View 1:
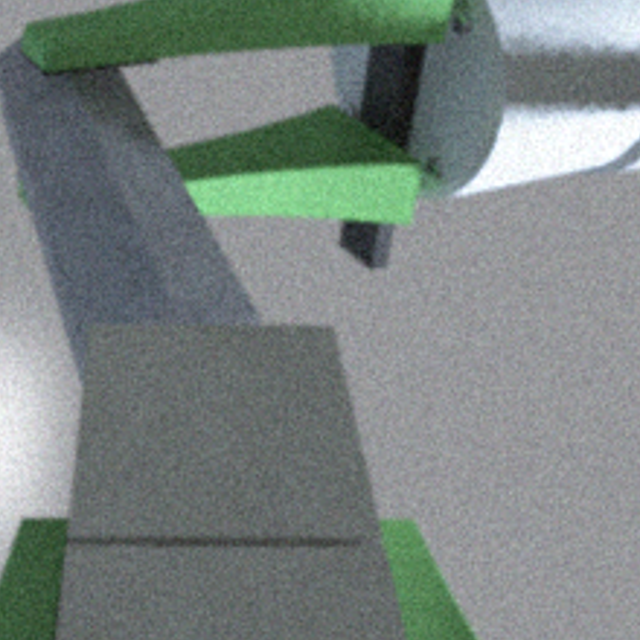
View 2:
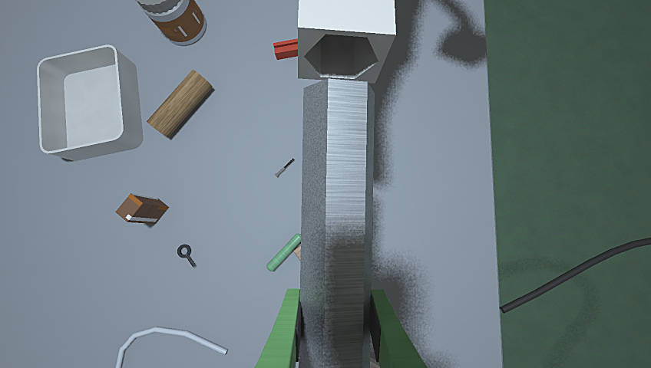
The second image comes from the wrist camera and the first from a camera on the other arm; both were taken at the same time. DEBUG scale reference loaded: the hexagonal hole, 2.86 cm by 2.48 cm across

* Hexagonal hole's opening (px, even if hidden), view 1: (208, 436)
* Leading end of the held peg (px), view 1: (179, 381)
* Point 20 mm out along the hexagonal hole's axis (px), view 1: (204, 343)
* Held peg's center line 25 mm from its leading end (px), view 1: (138, 282)
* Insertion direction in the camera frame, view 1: [-0.01, 0.40, -0.92]
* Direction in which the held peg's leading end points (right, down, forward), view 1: [0.24, 0.41, -0.88]
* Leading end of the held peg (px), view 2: (339, 90)
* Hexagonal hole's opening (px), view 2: (341, 59)
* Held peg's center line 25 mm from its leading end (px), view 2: (338, 156)
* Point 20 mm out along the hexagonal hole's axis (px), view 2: (341, 106)
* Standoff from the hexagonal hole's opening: 11.3 mm
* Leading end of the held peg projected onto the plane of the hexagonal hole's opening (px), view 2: (339, 64)
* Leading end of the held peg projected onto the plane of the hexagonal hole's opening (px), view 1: (180, 436)
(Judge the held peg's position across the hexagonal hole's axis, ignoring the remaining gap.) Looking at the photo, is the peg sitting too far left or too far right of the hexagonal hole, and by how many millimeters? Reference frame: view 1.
Too far left, 3.6 mm
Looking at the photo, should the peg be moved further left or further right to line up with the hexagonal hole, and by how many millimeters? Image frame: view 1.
Further right, 3.6 mm
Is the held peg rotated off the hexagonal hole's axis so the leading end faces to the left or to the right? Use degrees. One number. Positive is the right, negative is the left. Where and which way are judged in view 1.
14
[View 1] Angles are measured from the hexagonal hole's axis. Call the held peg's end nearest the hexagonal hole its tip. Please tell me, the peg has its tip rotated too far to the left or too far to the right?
Too far to the right.
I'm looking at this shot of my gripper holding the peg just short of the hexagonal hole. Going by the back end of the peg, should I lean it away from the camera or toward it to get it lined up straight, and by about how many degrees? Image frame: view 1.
Away from the camera, 2°
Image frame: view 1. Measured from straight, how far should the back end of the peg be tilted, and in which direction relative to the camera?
2°, away from the camera
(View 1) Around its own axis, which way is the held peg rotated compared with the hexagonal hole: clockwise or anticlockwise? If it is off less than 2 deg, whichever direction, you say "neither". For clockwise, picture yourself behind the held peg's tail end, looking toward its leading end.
Clockwise
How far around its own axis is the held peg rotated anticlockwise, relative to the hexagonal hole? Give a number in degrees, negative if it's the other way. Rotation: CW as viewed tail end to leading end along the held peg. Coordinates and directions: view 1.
-6
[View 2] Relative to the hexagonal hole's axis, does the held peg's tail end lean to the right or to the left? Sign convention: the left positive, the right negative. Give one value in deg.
1
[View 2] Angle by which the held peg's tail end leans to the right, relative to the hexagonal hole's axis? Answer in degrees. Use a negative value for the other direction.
-1
